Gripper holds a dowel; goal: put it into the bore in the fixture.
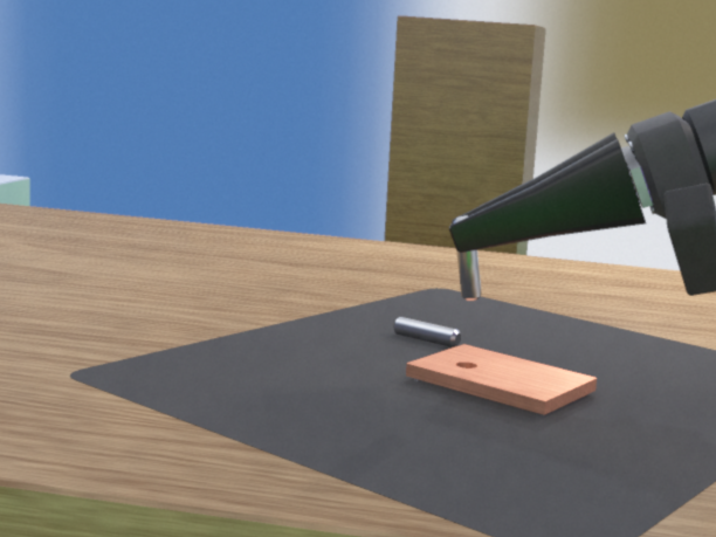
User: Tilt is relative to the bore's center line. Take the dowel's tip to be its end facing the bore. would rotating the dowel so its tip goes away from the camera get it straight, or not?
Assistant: no
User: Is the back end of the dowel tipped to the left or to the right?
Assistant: left
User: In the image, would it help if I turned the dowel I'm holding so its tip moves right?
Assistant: No
